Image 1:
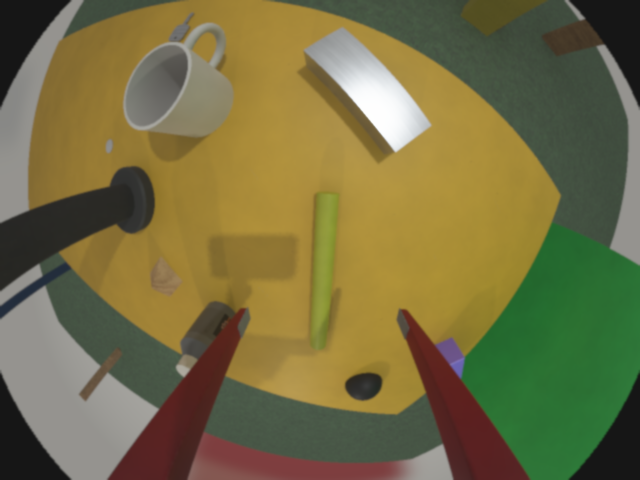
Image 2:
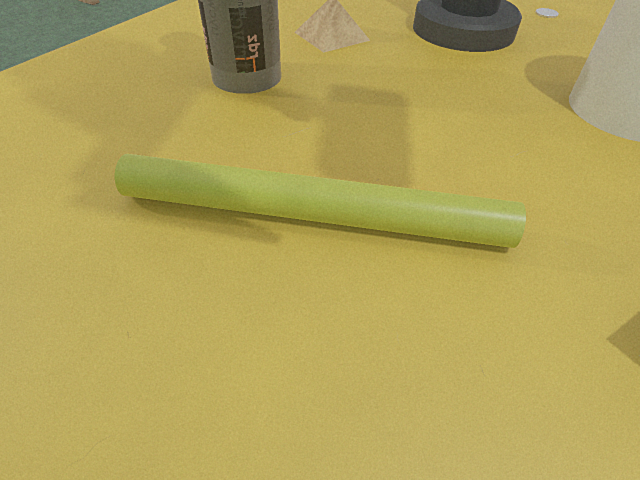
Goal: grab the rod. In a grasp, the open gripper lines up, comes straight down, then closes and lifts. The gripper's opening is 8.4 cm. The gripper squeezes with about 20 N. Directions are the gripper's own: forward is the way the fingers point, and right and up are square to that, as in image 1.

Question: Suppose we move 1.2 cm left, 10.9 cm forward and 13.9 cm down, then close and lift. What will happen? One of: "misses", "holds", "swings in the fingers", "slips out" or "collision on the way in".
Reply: holds

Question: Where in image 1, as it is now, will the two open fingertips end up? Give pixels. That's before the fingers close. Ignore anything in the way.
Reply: [282, 343] and [346, 344]

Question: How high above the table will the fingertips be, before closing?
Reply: 1.2 cm
